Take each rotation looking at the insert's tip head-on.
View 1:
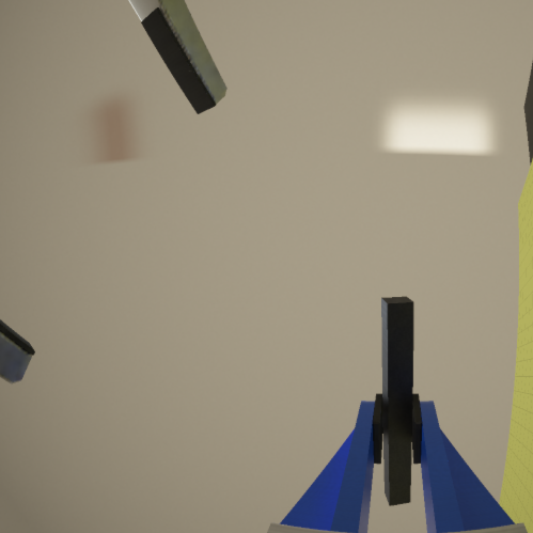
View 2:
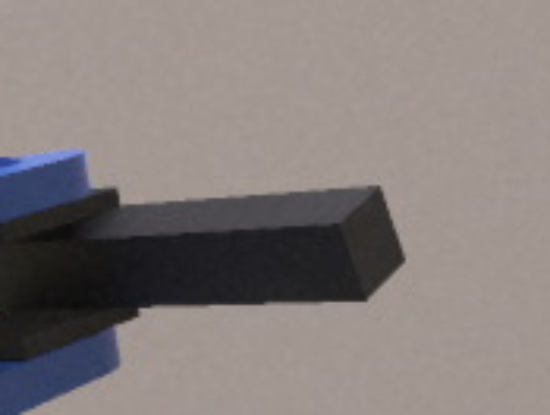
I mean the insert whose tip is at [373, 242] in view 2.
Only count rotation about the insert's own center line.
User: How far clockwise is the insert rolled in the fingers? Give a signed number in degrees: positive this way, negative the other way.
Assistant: -15

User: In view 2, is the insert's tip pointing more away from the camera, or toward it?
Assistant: Toward
